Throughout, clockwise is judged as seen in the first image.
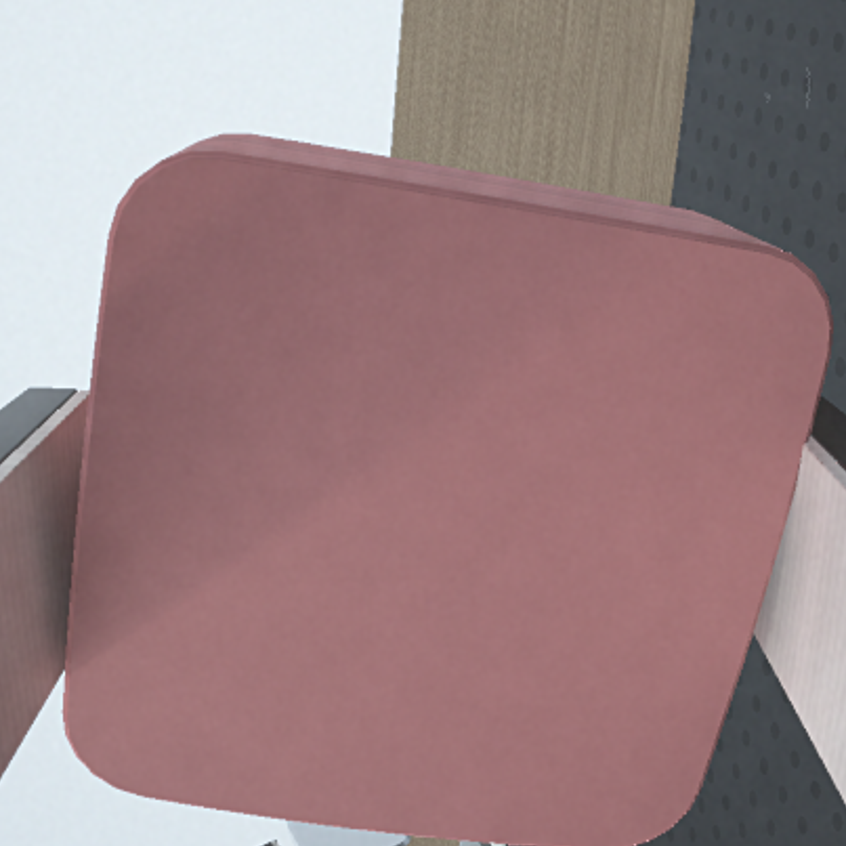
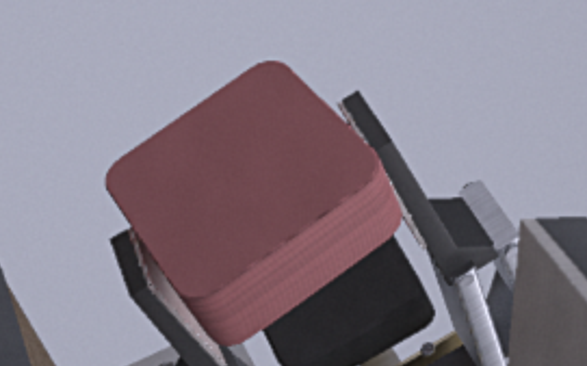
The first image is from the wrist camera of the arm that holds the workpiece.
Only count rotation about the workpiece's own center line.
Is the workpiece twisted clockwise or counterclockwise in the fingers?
clockwise
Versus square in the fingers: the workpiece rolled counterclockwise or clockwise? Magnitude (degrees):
clockwise, 10 deg
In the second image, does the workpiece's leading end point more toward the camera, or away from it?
toward
